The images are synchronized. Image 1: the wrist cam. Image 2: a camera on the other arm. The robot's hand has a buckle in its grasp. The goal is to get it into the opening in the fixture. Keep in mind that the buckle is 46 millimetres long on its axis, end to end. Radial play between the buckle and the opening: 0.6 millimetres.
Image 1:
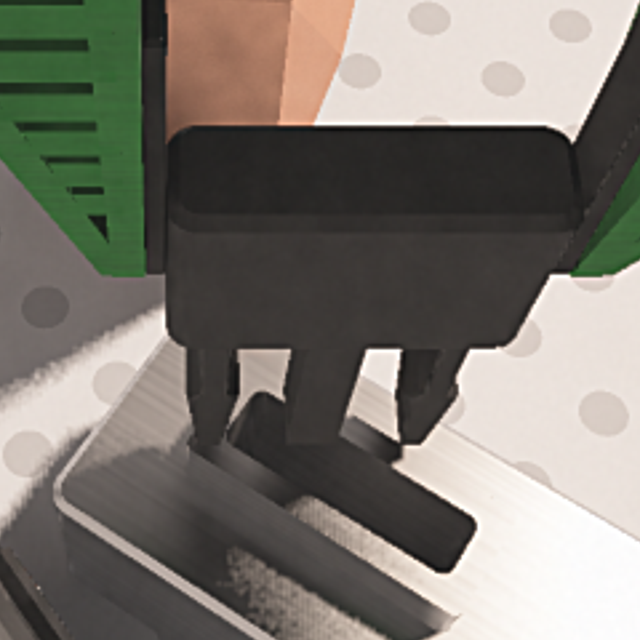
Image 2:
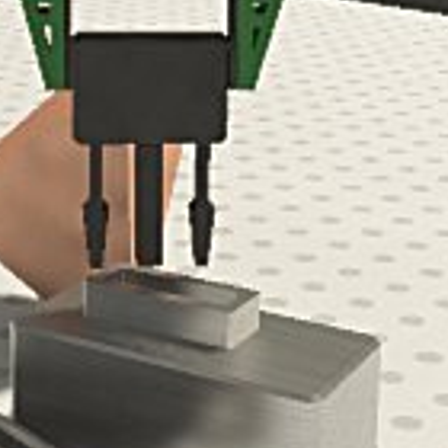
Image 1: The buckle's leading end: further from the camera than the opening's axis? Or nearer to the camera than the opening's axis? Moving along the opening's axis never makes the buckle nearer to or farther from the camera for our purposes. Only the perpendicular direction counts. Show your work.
Image 1: bottom at (308, 416), opening at (349, 479)
Image 2: bottom at (148, 262), opening at (171, 285)
Let g be the gap along the axis, d the offset away from image 1's camera, and s the offset to the right in image 1
s ≈ -6.0 mm
In image 1 it looks 4.5 mm out along the axis: 0.36 g + 0.93 d + 0.06 s = 4.5
In image 2 it looks 4.6 mm out along the axis: 0.93 g + 0.35 d - 0.09 s = 4.6
Solving: g = 2.8 mm, d = 4.1 mm
So: Further

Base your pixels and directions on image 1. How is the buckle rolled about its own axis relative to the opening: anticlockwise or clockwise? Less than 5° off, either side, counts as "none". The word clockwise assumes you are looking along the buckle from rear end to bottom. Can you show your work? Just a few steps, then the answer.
Across its bottom, its midline runs from (195, 416) to (421, 416)
Matched to the opening, that would run from (214, 359) to (407, 476)
So it's rolled about 34° anticlockwise
So: Anticlockwise

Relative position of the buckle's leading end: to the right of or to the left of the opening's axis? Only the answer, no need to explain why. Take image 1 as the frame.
Left
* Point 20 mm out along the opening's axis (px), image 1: (379, 404)
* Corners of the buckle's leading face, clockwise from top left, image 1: (195, 389), (419, 389), (424, 445), (196, 445)
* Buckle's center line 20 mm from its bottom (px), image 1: (331, 332)
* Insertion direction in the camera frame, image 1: [0.00, 0.43, 0.90]
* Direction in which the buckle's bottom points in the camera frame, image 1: [0.00, 0.43, 0.90]
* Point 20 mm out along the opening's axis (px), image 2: (173, 187)
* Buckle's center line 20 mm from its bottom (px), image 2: (149, 165)
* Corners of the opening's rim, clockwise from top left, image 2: (102, 278), (122, 267), (242, 293), (224, 305)
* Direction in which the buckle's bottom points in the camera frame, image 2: [-0.01, 0.98, 0.21]
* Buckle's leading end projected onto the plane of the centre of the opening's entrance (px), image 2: (148, 275)
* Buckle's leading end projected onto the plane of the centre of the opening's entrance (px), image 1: (306, 426)

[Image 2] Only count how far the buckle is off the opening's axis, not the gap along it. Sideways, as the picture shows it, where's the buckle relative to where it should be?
Too far left

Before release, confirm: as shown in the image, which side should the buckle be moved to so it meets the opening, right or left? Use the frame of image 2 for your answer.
Right

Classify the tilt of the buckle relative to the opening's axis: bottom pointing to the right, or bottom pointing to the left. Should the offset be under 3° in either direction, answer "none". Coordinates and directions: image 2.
none
